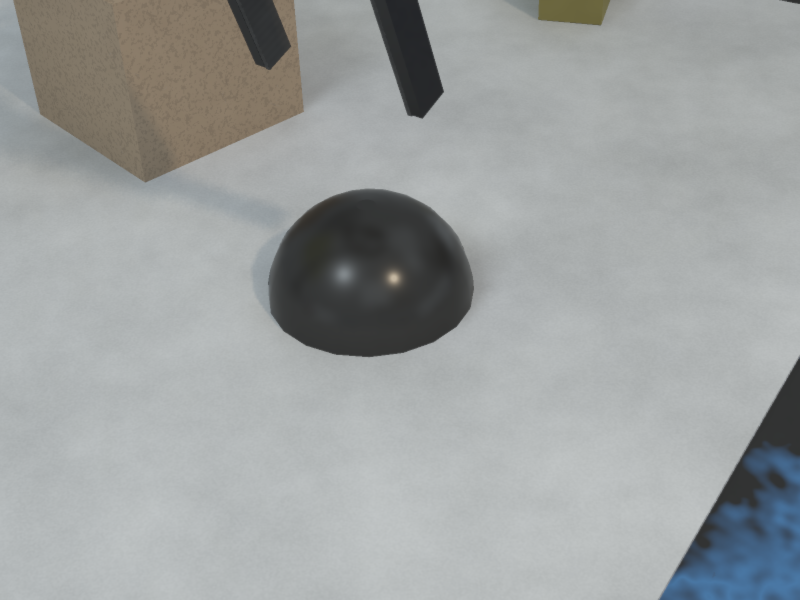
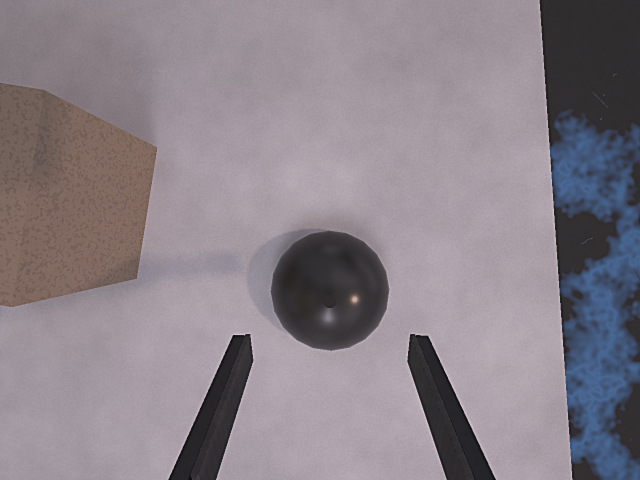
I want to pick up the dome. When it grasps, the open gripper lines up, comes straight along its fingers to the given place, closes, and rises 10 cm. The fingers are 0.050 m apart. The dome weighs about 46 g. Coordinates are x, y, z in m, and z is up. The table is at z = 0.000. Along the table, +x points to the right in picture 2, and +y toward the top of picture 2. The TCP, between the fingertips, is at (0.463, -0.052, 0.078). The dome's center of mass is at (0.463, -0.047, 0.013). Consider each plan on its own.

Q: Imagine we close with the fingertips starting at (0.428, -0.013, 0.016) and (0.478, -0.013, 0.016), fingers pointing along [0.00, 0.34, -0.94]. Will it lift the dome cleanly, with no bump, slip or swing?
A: No.

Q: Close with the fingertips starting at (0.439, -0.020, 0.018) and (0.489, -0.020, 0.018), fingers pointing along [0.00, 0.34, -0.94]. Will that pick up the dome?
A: No
